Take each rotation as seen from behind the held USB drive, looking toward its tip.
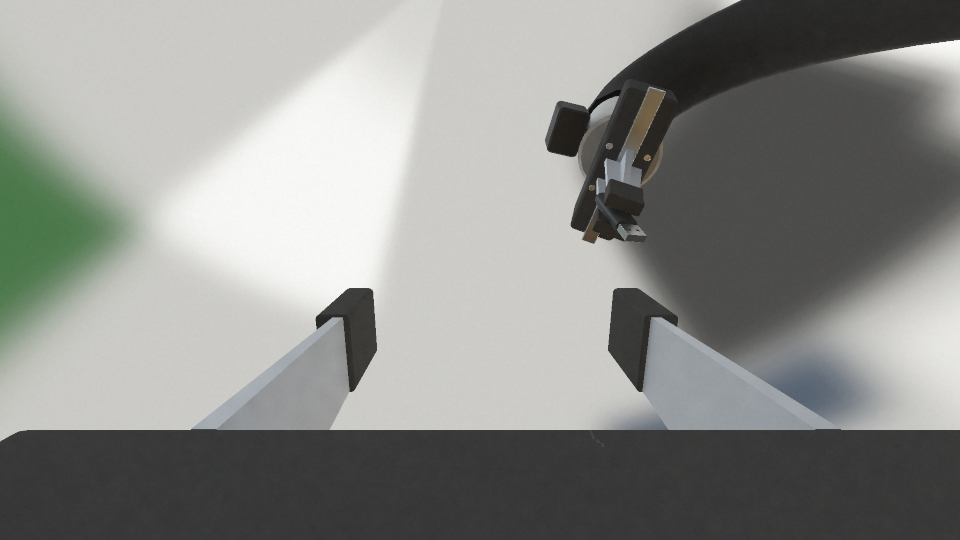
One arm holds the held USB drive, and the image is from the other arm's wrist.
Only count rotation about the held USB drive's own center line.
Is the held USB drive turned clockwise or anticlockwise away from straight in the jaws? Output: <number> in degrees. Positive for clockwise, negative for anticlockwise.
2
